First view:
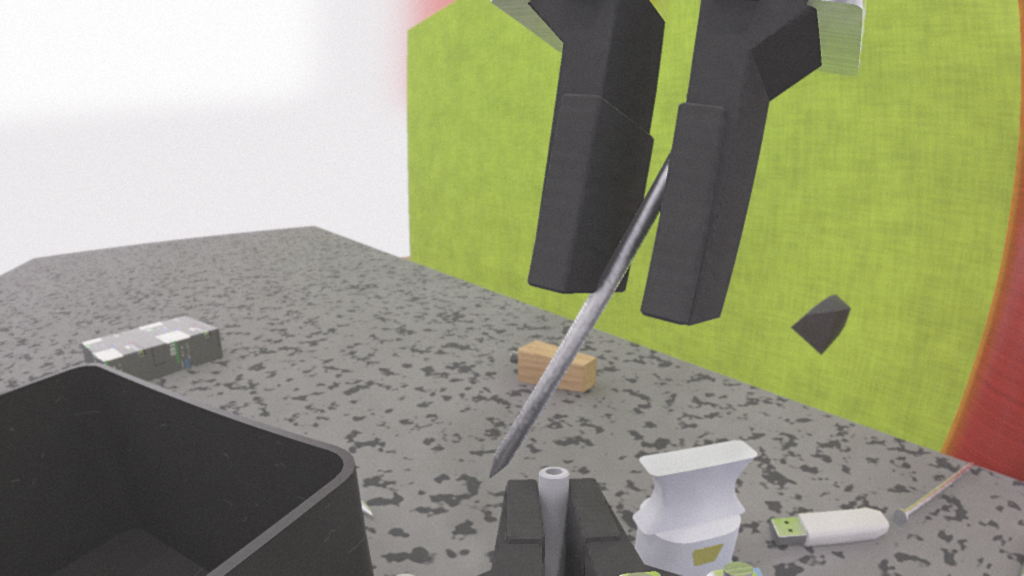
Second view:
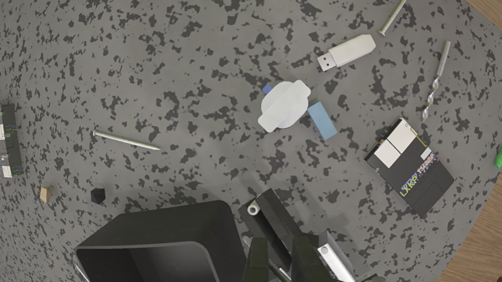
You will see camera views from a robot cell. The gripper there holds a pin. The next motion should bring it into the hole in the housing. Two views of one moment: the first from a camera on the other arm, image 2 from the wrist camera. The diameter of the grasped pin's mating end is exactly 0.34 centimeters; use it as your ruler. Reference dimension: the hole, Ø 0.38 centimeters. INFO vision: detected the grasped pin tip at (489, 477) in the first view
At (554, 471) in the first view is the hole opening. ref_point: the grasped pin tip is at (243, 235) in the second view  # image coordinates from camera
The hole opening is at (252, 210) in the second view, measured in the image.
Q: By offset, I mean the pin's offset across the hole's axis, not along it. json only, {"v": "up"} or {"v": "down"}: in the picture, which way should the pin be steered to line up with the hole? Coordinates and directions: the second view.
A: {"v": "up"}

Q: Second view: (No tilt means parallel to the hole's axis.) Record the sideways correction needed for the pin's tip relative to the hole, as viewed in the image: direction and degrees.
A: Right, 30°

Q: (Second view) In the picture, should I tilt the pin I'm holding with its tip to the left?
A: No

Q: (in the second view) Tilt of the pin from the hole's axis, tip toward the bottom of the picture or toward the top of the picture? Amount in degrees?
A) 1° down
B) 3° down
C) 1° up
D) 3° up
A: B

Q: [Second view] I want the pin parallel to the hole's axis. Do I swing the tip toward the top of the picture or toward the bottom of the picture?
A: Up

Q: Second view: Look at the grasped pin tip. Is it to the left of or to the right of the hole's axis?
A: Left
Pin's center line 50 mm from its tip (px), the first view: (624, 254)
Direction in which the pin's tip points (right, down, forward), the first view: [-0.46, 0.85, 0.27]
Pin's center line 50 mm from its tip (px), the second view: (273, 268)
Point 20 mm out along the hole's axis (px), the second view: (244, 220)
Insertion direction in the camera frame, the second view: [0.22, -0.03, 0.97]
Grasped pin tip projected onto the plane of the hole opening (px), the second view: (244, 234)
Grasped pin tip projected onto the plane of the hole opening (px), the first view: (490, 491)
